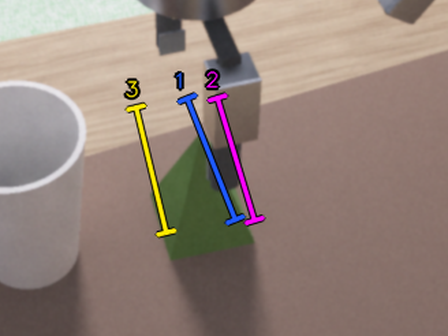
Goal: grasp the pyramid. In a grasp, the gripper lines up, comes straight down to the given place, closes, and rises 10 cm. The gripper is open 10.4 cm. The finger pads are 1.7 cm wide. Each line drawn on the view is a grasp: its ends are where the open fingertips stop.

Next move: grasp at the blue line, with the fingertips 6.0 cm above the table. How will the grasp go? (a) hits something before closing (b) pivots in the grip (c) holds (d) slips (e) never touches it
c
